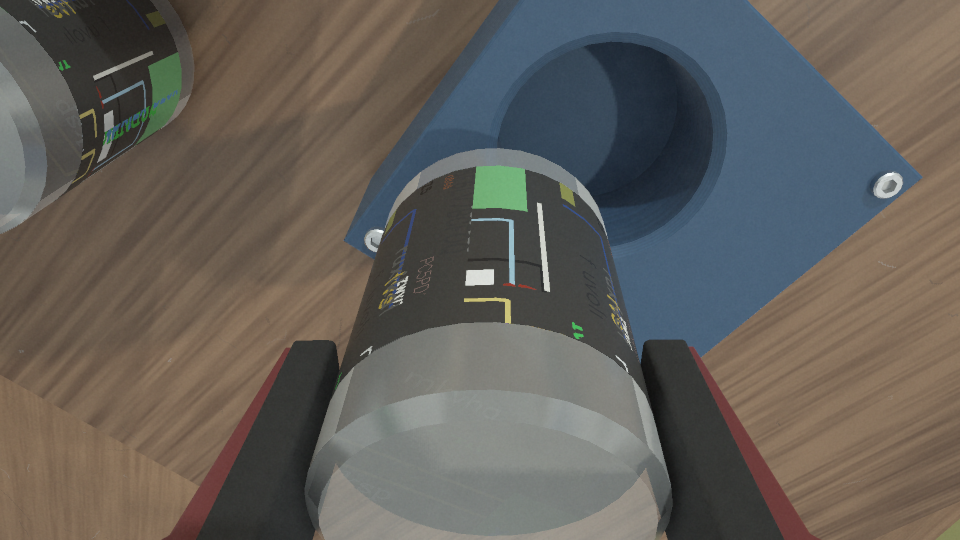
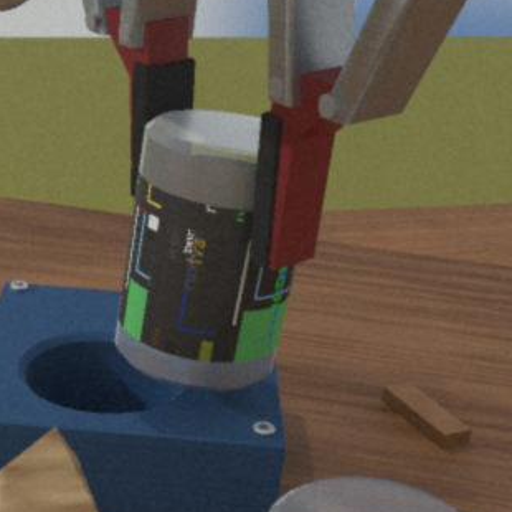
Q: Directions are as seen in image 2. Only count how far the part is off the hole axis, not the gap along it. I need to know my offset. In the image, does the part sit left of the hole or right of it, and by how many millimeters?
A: Right of it, 23.5 mm
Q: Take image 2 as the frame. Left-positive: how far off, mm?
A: -23.5 mm
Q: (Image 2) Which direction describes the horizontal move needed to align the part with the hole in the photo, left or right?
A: Left
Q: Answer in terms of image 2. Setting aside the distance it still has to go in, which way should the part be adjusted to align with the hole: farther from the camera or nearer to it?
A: Farther
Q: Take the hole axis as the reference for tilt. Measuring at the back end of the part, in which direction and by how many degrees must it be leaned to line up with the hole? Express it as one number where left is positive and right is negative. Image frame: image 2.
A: +4°
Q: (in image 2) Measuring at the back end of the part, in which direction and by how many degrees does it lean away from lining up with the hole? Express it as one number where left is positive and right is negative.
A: -4°
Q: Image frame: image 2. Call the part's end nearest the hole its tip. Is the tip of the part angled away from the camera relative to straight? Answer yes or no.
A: no
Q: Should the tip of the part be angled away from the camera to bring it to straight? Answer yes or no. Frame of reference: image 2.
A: yes
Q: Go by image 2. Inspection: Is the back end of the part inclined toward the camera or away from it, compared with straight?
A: The back end is inclined 2° away from the camera.
